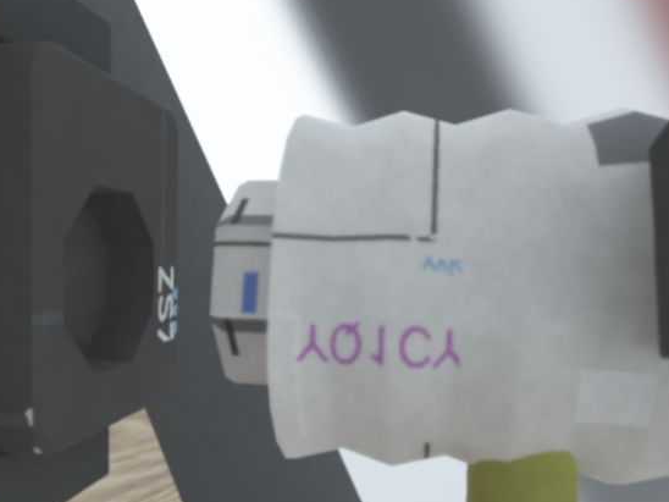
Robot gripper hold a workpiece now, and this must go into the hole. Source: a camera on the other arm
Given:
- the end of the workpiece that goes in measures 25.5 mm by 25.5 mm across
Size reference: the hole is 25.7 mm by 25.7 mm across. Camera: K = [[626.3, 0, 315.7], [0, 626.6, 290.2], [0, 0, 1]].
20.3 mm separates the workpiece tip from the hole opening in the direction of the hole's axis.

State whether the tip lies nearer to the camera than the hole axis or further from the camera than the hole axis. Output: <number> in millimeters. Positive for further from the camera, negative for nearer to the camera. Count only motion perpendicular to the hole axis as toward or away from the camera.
-3.2
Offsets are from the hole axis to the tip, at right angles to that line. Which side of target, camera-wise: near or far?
Near.
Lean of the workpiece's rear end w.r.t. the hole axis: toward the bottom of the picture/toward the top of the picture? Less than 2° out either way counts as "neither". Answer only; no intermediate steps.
neither
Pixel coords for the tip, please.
(243, 284)
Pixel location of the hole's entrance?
(114, 279)
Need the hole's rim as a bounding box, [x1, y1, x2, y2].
[63, 186, 153, 372]
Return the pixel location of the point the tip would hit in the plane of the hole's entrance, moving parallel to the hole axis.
(103, 280)
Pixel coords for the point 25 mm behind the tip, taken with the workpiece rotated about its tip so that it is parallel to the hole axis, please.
(434, 290)
